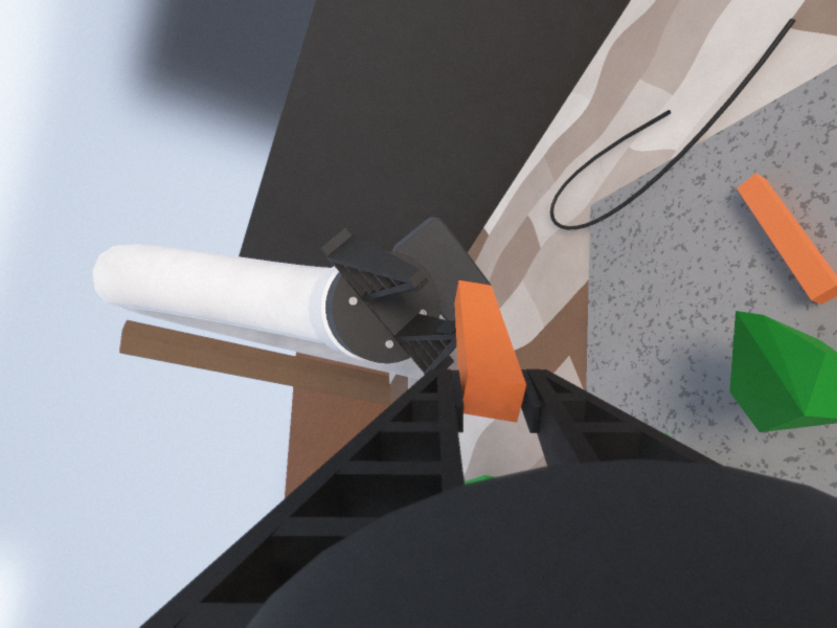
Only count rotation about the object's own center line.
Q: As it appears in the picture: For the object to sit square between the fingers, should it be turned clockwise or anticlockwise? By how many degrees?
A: anticlockwise, 9°

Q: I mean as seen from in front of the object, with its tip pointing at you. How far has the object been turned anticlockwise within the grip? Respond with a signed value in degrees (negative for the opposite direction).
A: +9

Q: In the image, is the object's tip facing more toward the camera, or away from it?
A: away

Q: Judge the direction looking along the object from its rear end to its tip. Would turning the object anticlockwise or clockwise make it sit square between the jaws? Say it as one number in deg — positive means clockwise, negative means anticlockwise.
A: -9
